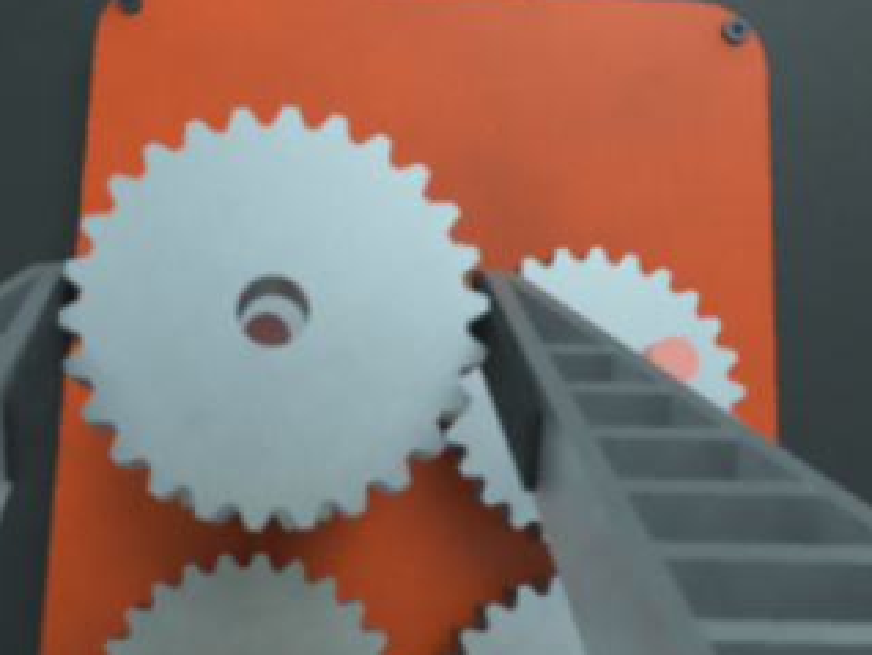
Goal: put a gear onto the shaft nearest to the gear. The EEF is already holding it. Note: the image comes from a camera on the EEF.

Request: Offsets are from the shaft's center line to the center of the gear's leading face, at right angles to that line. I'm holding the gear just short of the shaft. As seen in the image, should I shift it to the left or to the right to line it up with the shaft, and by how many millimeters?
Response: To the left, 0.8 mm
